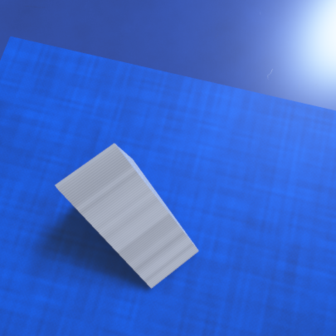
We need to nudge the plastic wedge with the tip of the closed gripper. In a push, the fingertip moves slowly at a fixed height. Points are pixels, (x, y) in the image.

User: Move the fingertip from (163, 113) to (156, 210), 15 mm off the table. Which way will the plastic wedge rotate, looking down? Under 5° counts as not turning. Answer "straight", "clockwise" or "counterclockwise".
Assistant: clockwise
